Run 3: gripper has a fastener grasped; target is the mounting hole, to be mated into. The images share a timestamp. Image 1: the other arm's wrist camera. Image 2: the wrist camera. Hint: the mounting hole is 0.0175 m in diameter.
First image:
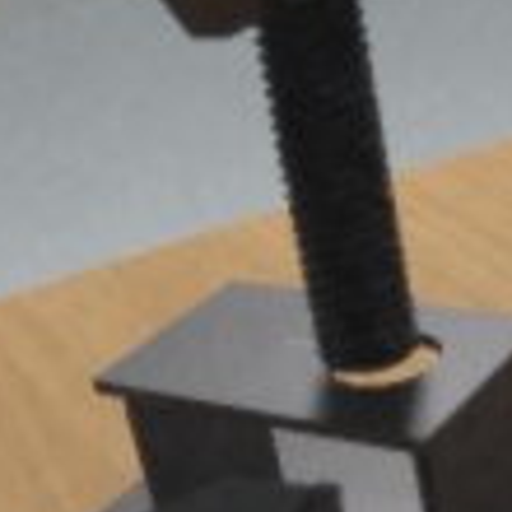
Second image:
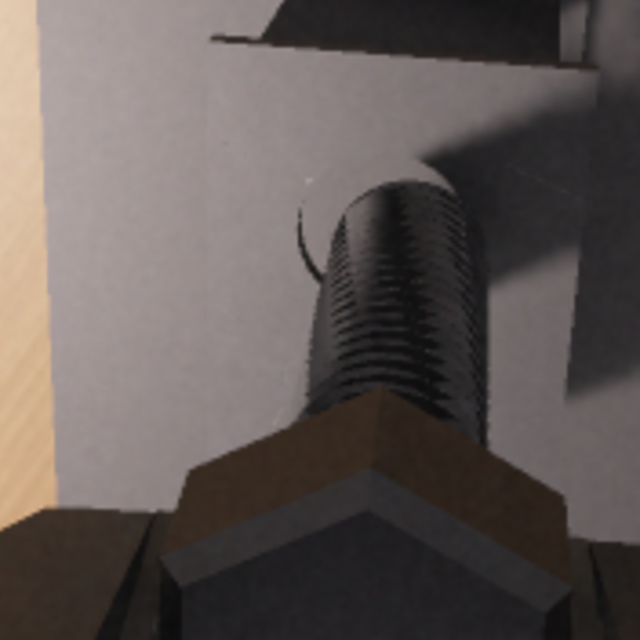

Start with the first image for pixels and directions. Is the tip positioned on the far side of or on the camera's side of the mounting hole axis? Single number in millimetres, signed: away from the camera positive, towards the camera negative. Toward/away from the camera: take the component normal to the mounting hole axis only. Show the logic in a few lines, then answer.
The first image: tip at [370, 350], mounting hole at [385, 356]
The second image: tip at [409, 251], mounting hole at [383, 235]
Let g be the gap along the axis, d the offset away from the first image's camera, and s the offset to the right in the first image
s ≈ -2.2 mm
In the first image it looks 1.3 mm out along the axis: 0.9 g + 0.44 d = 1.3
In the second image it looks 3.0 mm across the axis (right is positive): -0.68 d - 0.74 s = 3.0
Solving: g = 2.4 mm, d = -2.0 mm
So: -2.0
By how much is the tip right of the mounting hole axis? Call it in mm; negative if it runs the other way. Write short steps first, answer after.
Tip at [370, 350], mounting hole at [385, 356]
Gap along the axis ≈ 2.5 mm
Pushed straight in, it lands at [373, 365]
Its miss has a component of 14.1 px left
Scale that way ≈ 6.56 px/mm
Offset = 14.1 / 6.56 = 2.1 mm
So: -2.1
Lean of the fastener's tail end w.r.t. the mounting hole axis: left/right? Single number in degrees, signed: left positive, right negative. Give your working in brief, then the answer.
Tip at [370, 350]
50 mm back along its center line: [310, 32]
If it were straight, that would be at [316, 28]
The difference has a component of 6.3 px left
At about 7.27 px/mm, that's 6.3 / 7.27 = 0.9 mm
Its tail end leans asin(0.9 / 50) = 1° that way, so its tip points right
So: 1
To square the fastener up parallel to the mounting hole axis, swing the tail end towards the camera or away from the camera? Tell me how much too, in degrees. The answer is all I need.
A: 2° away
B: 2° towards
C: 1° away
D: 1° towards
A
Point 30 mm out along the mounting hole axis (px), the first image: [354, 172]
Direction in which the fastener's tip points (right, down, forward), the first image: [0.10, 0.88, 0.47]
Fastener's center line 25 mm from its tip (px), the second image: [396, 360]
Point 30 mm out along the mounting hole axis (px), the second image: [350, 366]
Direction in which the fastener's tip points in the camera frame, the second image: [0.04, -0.42, 0.91]
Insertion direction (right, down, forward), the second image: [0.08, -0.42, 0.91]
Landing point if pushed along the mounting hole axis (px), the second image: [411, 242]
